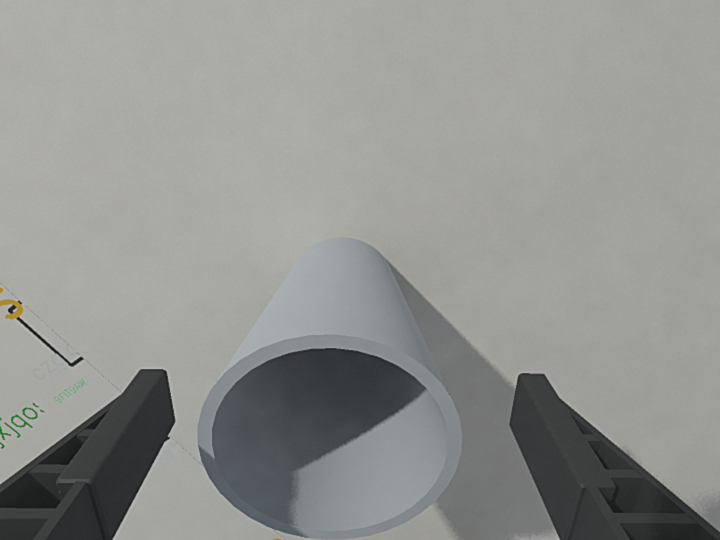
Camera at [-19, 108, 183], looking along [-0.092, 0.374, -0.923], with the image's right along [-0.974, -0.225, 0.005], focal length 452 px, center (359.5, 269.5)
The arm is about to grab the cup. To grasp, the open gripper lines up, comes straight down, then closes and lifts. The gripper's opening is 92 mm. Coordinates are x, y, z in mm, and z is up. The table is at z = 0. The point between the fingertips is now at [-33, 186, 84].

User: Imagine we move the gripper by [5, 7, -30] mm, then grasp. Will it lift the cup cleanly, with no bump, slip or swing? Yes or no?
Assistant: Yes
